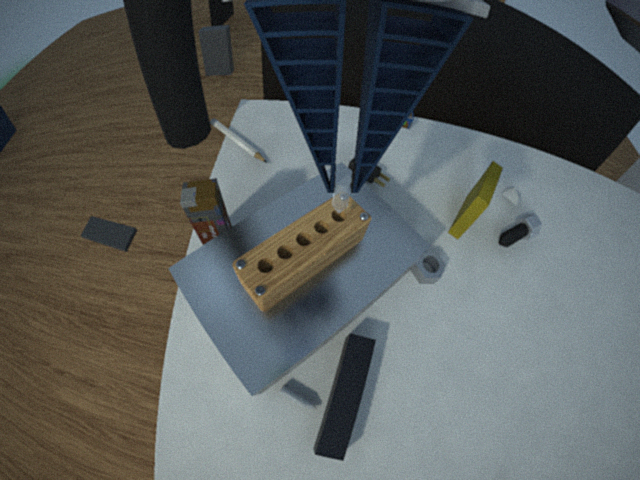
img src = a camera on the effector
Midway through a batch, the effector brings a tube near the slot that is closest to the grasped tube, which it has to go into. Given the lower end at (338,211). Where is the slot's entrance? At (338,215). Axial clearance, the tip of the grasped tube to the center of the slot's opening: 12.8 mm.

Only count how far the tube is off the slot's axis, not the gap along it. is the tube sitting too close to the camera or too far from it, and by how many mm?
too close to the camera, 5.3 mm
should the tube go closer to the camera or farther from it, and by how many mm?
farther from the camera, 5.3 mm
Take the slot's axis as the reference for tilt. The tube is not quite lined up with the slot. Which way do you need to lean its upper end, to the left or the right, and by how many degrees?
To the right, 3°
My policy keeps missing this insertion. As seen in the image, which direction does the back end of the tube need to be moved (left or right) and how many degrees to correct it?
Right, 3 degrees
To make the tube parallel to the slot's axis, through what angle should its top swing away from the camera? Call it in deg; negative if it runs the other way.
1
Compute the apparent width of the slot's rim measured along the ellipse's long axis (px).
15 px
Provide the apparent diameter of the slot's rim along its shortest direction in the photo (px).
12 px
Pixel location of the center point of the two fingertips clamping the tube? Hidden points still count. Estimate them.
(342,188)
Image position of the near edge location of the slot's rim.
(337,221)
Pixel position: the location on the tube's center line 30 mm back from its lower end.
(342,185)
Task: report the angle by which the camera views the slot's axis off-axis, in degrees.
35°
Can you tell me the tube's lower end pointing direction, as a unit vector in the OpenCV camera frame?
[-0.02, 0.47, 0.88]
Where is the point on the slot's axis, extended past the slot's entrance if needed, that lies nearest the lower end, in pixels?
(341,206)
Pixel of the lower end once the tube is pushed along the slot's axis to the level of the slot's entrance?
(336,221)
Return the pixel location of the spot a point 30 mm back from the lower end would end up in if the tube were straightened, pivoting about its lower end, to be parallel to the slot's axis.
(345,185)
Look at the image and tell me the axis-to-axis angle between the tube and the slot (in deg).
3°
